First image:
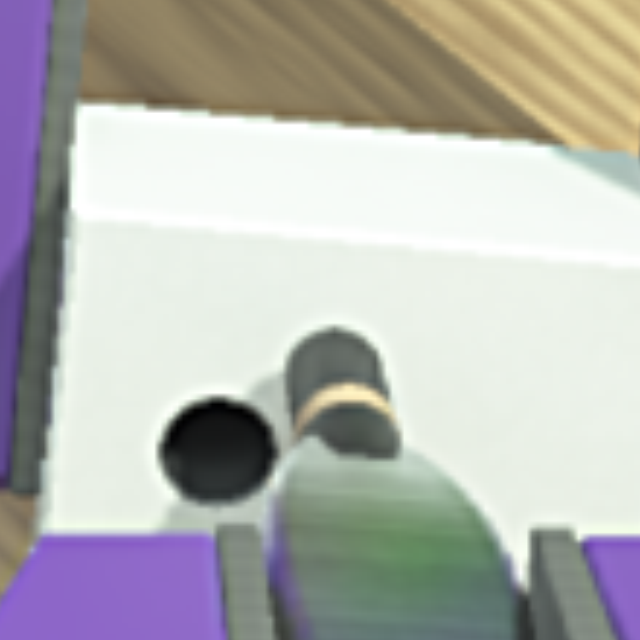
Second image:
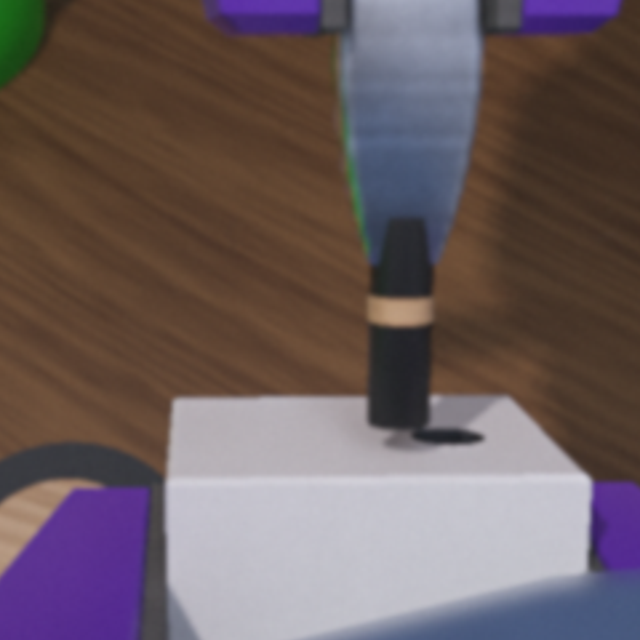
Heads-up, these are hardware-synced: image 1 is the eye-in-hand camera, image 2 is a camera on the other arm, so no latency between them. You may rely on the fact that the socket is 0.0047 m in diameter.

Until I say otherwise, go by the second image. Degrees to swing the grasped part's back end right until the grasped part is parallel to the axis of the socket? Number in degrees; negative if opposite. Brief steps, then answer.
Leading end at (398, 424)
20 mm back along its center line: (405, 112)
If it were straight, that would be at (405, 112)
The difference has a component of 0.0 px left
At about 16.17 px/mm, that's 0.0 / 16.17 = 0.0 mm
Its back end leans asin(0.0 / 20) = 0° that way
Final answer: 0
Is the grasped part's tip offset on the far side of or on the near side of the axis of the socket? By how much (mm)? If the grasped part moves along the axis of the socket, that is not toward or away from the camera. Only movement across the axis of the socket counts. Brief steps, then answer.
The second image: leading end at (398, 424), socket at (447, 436)
The first image: leading end at (332, 372), socket at (217, 452)
Let g be the gap along the axis, d the offset away from the second image's camera, and s the offset to the right in the second image
s ≈ -3.3 mm
In the second image it looks 0.7 mm out along the axis: 0.97 g + 0.24 d = 0.7
In the first image it looks -2.8 mm out along the axis: 0.38 g + 0.86 d - 0.34 s = -2.8
Solving: g = 2.1 mm, d = -5.5 mm
Final answer: 5.5 mm to the near side
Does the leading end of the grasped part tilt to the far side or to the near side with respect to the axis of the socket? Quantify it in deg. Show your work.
If it were straight, the grasped part would be seen about 76° from end-on
It's seen about 76° from end-on
Its back end leans 76 - 76 = 0°
Final answer: 0 deg
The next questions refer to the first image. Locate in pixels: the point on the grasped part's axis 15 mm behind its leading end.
(364, 516)
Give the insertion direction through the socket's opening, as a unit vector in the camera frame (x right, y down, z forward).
[-0.01, -0.35, 0.94]
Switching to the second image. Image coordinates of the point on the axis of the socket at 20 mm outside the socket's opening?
(457, 143)
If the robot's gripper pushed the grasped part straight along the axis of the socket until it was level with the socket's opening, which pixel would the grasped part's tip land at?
(397, 455)
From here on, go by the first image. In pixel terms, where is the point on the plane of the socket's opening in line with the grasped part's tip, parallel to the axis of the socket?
(328, 354)
